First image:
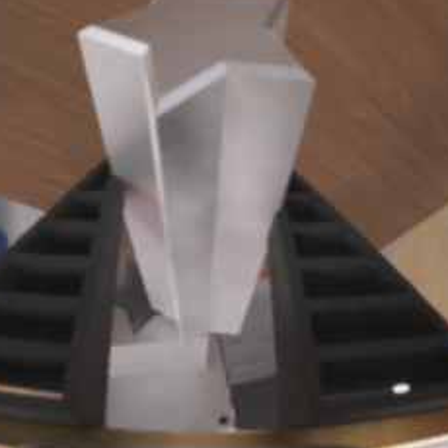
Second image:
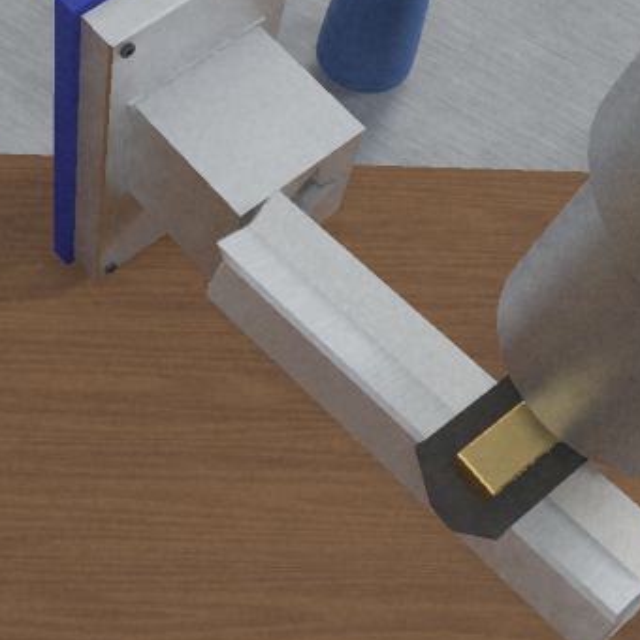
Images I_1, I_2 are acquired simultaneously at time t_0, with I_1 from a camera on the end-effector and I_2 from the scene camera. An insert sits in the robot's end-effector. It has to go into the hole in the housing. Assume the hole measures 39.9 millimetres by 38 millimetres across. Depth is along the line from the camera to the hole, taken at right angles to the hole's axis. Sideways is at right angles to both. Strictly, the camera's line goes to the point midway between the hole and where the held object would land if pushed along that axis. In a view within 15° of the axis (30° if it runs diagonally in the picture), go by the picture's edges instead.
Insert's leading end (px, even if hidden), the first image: [199, 308]
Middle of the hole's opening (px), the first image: [145, 293]
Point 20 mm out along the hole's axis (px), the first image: [140, 271]
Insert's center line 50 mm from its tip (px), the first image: [199, 261]
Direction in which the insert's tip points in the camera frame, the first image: [0.01, 0.57, 0.82]
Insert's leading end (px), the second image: [249, 240]
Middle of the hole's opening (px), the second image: [292, 212]
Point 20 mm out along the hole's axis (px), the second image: [338, 259]
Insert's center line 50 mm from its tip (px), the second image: [376, 357]
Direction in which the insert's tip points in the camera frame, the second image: [-0.65, -0.61, 0.44]
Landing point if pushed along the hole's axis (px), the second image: [241, 232]
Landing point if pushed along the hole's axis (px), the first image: [199, 311]

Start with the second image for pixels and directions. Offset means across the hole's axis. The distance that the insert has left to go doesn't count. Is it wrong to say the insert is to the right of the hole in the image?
Yes

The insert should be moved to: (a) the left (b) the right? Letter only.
b

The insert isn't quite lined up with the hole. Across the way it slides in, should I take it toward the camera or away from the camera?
away

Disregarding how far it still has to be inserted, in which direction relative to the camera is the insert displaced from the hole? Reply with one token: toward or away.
toward

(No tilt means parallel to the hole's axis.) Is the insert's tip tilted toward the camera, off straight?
No.

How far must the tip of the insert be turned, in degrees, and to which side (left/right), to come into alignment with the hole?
4 degrees, right

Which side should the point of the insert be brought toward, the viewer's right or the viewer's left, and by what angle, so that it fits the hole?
The viewer's right, 4°

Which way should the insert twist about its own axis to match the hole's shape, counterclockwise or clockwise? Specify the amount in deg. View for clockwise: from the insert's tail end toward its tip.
Counterclockwise, 8°

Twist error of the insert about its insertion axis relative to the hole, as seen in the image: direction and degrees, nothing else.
clockwise 8°
